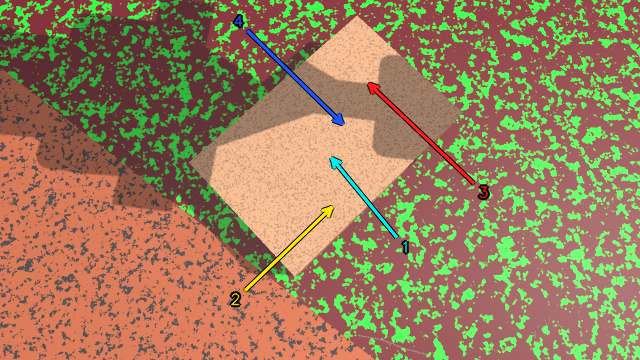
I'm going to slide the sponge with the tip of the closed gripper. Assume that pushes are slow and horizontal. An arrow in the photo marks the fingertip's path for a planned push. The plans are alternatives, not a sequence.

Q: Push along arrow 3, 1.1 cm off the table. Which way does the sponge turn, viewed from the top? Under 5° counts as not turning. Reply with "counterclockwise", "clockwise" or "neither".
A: counterclockwise

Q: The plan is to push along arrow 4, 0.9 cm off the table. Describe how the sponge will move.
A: It slides, and turns clockwise by about 20° (seen from above).

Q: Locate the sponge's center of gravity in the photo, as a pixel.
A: (327, 146)
